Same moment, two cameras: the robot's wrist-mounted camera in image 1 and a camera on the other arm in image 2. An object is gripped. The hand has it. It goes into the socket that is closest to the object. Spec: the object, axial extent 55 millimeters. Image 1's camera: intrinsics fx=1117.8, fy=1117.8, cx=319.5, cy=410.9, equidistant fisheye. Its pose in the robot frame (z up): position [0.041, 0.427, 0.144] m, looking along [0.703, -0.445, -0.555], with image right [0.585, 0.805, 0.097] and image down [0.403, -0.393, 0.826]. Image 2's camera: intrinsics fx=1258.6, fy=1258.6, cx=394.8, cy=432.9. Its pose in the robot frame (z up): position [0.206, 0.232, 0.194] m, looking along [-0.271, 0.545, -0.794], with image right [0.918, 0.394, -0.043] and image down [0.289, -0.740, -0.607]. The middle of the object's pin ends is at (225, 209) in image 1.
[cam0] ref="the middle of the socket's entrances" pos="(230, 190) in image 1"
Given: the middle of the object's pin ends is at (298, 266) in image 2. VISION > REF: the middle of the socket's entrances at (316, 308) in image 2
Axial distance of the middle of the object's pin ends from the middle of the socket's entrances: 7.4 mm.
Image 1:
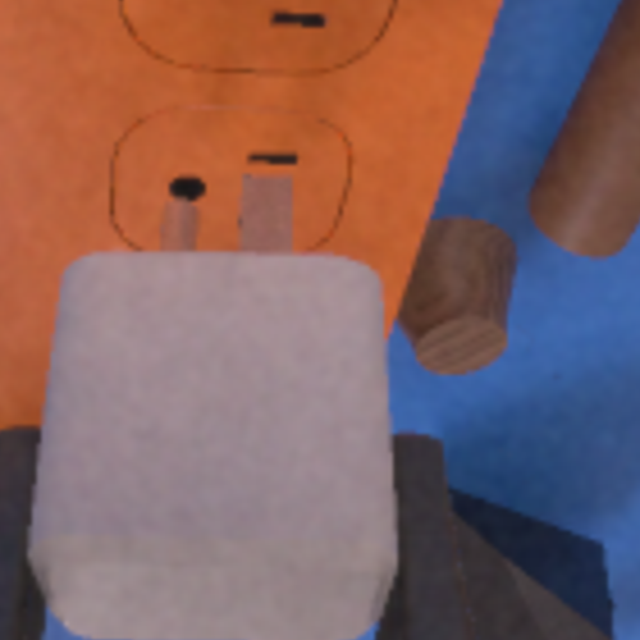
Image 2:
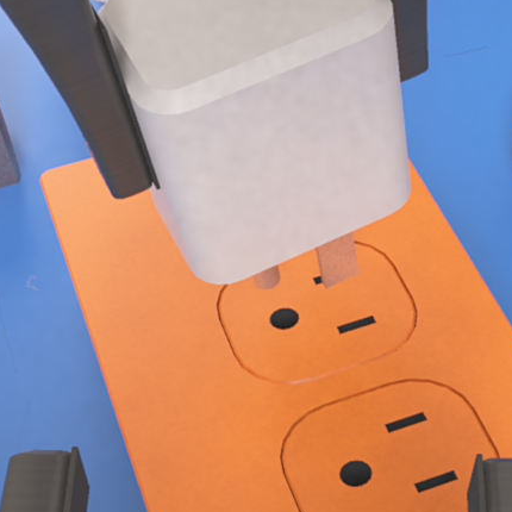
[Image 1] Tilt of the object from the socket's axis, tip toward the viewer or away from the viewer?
toward
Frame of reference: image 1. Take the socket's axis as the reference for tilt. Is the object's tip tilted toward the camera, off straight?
Yes.
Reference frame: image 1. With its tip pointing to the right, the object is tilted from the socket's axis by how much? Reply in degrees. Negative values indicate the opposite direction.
4
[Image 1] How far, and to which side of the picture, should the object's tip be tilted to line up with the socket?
4° to the left
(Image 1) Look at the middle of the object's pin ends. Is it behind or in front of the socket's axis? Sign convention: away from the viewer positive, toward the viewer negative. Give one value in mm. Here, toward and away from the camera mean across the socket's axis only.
-3.8
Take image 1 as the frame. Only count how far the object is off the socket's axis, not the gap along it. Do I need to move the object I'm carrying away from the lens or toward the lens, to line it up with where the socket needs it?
I need to move it away from the lens.
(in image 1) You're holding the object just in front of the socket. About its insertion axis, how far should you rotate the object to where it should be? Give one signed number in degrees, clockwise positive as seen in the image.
+6°
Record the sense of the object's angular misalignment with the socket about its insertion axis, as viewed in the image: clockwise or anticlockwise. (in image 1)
anticlockwise
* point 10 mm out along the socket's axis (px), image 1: (233, 243)
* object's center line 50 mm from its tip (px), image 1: (214, 566)
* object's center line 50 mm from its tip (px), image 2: (245, 31)
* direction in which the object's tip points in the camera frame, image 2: [0.08, 0.54, 0.84]
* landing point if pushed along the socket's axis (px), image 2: (302, 296)
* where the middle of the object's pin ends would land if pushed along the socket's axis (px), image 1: (223, 170)
